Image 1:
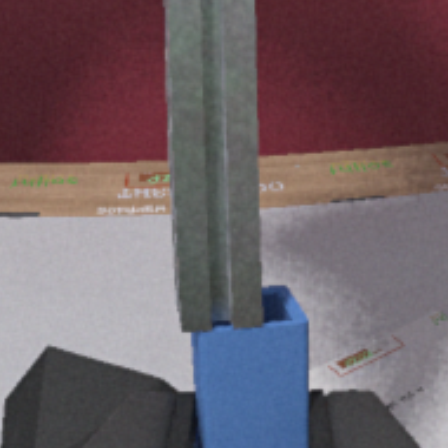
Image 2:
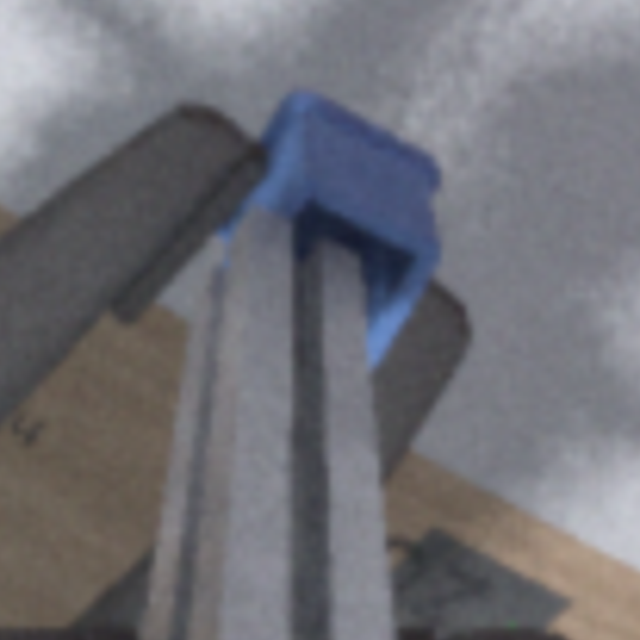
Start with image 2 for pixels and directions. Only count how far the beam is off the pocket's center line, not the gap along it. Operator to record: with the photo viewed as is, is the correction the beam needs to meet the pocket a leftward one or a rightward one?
Rightward

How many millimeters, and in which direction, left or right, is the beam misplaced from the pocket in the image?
4.5 mm, left

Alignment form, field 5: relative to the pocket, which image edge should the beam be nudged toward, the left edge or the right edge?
Right edge
